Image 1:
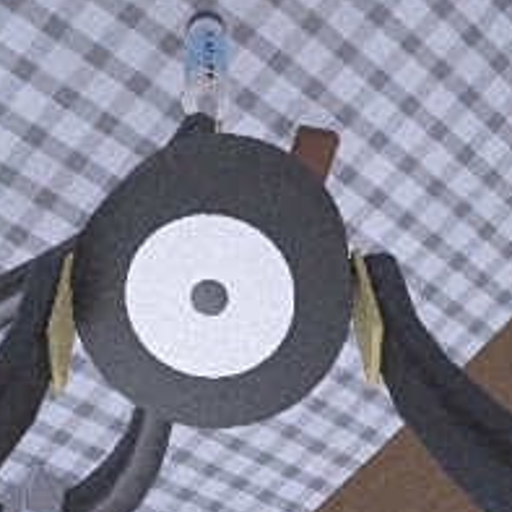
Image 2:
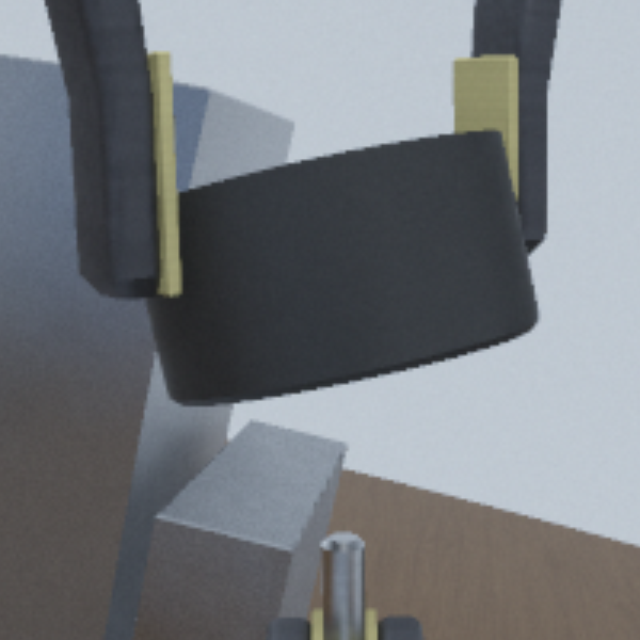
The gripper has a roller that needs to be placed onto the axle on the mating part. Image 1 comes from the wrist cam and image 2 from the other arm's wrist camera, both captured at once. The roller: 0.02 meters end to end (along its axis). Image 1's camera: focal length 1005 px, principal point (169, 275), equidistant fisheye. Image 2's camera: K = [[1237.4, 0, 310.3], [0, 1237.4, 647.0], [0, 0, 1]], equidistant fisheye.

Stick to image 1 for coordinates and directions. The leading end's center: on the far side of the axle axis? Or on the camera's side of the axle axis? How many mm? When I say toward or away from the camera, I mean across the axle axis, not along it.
Camera's side, 0.2 mm
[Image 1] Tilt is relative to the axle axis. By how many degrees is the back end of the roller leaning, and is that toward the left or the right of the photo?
6°, toward the left.
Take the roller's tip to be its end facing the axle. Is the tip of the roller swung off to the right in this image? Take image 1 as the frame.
Yes.
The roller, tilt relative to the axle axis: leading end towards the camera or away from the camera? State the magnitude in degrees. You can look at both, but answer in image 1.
Away, 11°
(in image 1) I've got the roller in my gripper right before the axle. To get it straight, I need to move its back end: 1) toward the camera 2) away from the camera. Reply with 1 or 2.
2
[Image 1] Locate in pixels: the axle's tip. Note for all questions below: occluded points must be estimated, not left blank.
(209, 208)
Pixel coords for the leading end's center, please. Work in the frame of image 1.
(222, 257)
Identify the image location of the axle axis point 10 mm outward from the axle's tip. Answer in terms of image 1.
(209, 234)
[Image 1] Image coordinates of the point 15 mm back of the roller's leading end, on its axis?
(212, 287)
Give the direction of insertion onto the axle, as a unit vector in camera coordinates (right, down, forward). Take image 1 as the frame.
[0.03, -0.47, 0.88]
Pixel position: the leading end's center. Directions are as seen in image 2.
(355, 360)
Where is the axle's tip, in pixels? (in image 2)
(343, 537)
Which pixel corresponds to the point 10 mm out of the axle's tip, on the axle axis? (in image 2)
(341, 445)
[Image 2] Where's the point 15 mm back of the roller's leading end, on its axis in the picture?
(322, 215)
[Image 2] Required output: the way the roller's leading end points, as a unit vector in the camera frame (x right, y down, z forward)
[0.22, 0.92, 0.31]
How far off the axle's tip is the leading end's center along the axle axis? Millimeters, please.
18.5 mm
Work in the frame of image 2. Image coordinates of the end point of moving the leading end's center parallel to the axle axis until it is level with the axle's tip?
(357, 533)
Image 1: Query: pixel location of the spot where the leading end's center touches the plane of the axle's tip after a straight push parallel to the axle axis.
(220, 207)
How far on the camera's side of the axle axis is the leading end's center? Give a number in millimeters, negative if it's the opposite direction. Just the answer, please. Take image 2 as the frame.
-1.3
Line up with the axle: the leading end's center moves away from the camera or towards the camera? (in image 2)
Towards
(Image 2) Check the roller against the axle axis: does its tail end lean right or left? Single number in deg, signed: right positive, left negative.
-11
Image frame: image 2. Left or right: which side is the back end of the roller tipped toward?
Left
